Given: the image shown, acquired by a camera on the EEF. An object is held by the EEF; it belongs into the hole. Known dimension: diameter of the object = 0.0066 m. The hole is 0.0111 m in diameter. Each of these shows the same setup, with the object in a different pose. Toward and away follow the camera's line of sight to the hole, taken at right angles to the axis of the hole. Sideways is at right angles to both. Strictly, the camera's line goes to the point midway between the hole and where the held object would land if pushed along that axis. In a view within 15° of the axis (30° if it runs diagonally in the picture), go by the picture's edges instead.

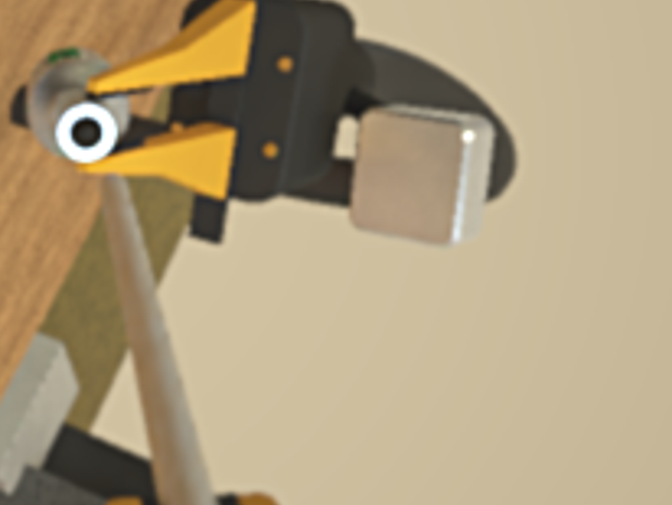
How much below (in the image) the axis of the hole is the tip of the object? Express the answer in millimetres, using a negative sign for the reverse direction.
-1.8

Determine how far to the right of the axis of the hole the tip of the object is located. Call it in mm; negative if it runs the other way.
+1.1

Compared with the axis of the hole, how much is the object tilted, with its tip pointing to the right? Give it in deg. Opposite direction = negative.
+1
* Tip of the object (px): (112, 186)

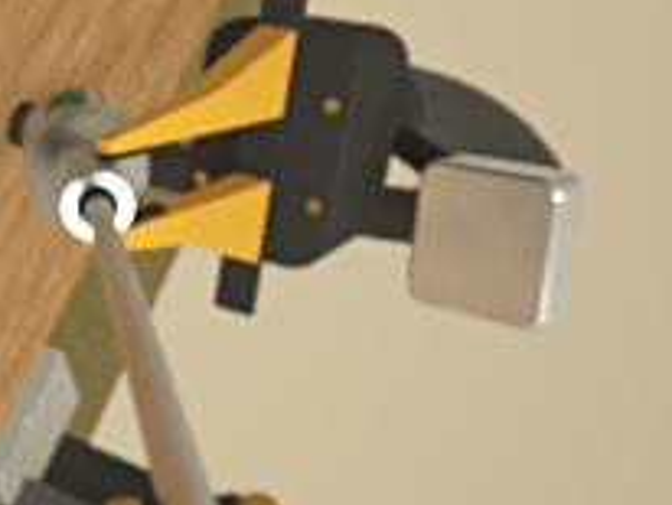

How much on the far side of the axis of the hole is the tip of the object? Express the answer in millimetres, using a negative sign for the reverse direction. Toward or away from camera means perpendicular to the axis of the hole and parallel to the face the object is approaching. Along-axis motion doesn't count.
0.0

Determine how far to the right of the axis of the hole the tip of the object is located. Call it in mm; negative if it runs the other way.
0.0

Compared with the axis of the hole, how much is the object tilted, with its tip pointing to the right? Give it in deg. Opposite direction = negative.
0
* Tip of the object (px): (98, 210)

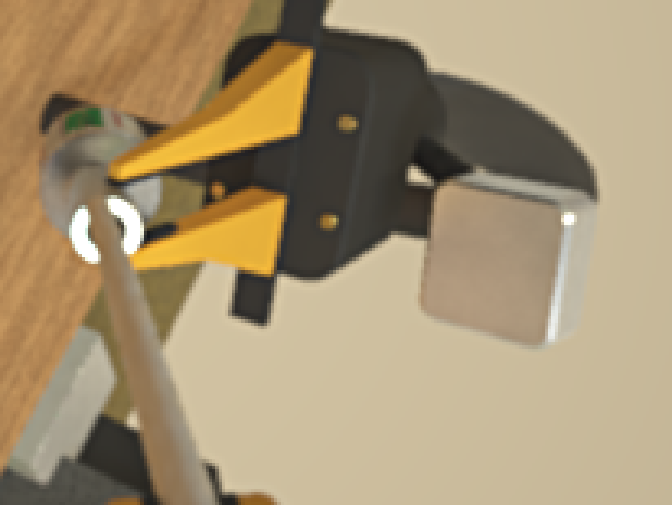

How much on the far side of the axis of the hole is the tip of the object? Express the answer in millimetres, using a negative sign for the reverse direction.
-9.0

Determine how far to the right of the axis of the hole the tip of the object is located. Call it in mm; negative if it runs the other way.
-1.0

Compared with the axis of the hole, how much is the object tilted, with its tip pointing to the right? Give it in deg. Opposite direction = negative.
-2
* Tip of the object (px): (98, 210)

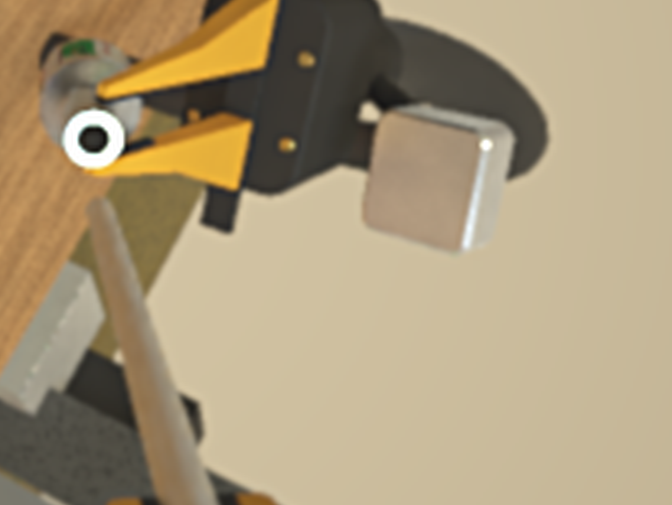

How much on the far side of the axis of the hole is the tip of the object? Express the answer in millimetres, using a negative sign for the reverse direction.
-3.0

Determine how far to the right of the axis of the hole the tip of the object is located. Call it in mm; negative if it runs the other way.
-0.7

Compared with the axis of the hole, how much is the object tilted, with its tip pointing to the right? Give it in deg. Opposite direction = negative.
-3
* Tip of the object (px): (98, 210)

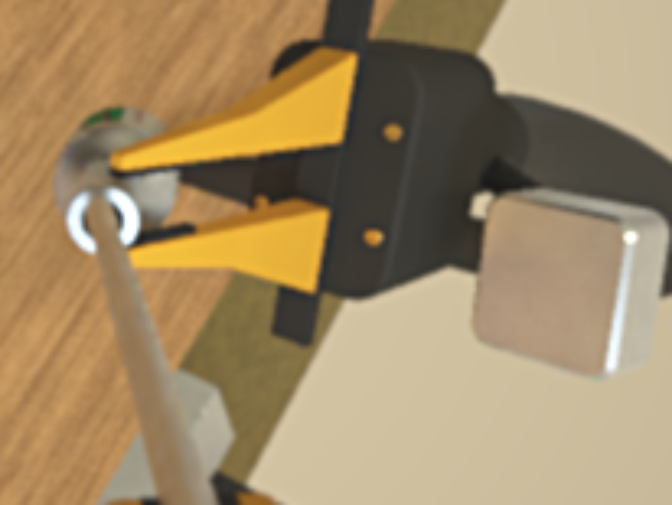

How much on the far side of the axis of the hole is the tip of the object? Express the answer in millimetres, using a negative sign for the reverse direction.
-3.5

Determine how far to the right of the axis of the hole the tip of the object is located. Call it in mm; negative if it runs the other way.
-1.6

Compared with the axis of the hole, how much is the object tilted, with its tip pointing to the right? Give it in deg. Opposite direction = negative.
-10
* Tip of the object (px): (98, 210)

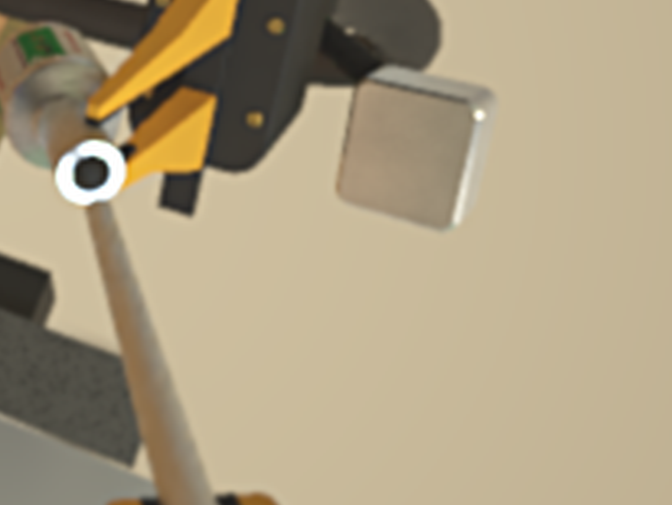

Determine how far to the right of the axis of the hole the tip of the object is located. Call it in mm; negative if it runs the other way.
-2.2

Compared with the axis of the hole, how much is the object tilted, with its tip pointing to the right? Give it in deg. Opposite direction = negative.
+2
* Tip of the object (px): (98, 210)

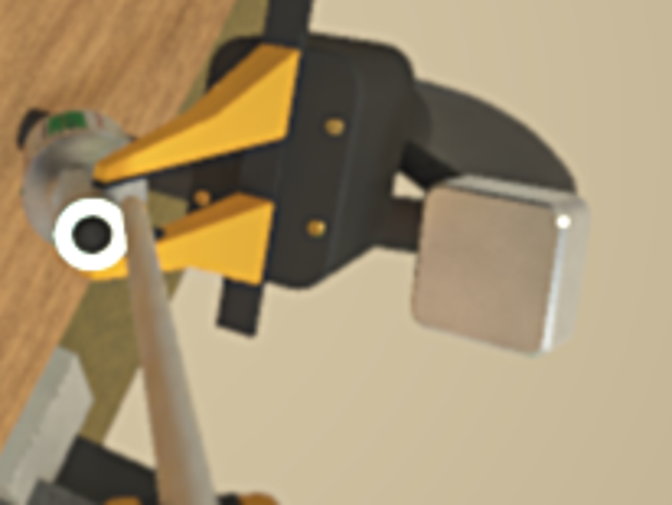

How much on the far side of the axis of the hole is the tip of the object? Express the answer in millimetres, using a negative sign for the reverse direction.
-3.6

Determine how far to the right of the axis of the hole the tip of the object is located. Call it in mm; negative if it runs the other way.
+10.6

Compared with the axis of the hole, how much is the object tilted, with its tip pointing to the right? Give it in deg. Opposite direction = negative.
+3
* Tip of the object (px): (131, 209)

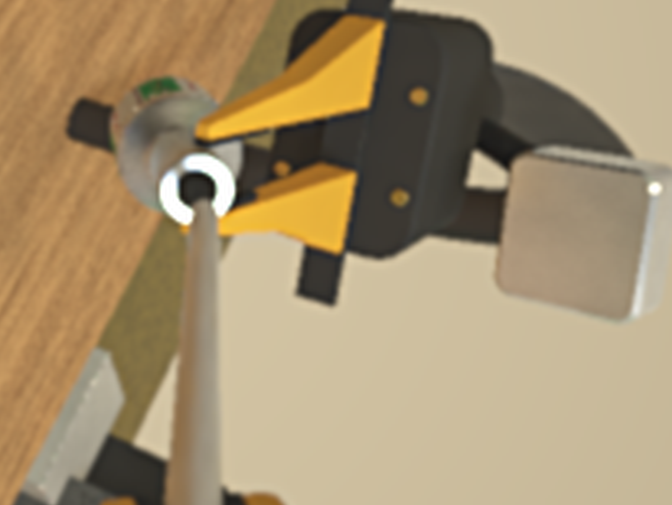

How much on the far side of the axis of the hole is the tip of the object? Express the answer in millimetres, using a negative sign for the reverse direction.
+2.9

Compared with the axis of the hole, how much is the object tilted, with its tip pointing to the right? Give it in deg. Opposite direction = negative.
+8
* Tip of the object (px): (204, 213)
